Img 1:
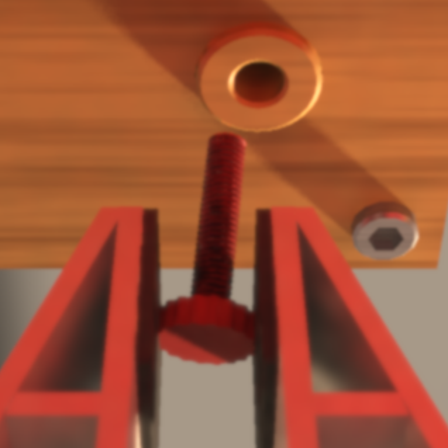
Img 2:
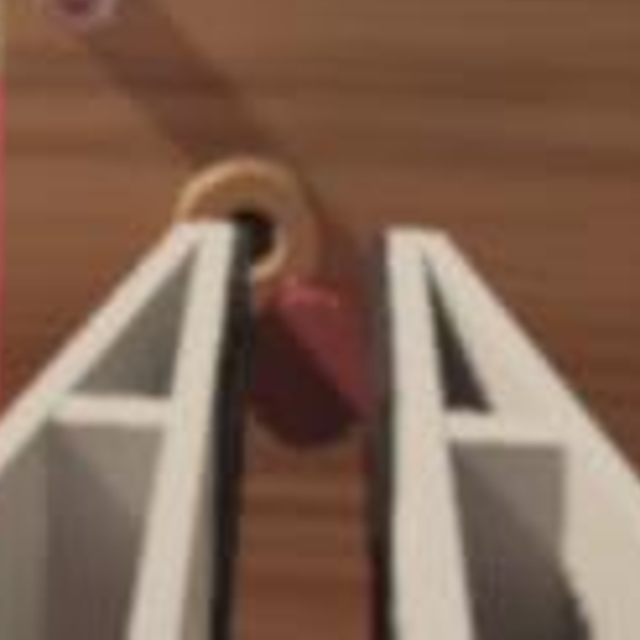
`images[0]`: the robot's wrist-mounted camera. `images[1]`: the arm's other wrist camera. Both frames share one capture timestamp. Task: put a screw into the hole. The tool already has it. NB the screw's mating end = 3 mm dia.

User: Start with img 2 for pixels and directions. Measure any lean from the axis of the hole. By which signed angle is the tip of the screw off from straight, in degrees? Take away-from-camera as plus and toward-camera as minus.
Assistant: +19°
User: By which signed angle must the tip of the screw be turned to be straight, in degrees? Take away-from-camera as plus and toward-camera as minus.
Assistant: -19°
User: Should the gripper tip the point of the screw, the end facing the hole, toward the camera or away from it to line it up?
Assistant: Toward the camera
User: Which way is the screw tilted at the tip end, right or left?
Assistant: Left
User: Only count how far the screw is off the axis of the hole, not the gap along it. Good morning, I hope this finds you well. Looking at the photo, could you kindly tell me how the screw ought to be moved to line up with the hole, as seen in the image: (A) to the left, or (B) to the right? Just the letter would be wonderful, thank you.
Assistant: A
